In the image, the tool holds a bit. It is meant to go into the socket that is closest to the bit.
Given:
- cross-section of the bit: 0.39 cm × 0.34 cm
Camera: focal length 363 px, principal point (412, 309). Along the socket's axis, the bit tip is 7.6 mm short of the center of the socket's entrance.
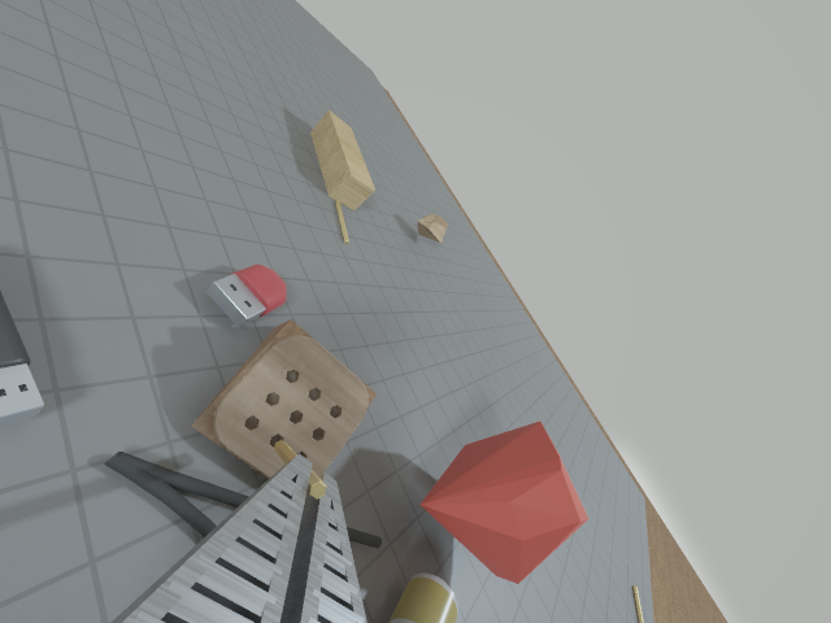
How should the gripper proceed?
It's lined up and straight, so guide it straight in.
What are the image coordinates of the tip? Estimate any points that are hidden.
(279, 445)
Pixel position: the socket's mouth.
(276, 441)
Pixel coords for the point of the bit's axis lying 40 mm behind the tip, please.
(311, 482)
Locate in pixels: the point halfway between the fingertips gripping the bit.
(309, 474)
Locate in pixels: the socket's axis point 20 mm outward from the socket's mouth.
(287, 454)
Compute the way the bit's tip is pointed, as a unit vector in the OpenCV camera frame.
[-0.49, 0.11, 0.86]
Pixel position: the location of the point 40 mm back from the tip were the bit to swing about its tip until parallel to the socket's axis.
(310, 482)
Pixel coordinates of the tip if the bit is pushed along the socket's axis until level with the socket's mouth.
(275, 441)
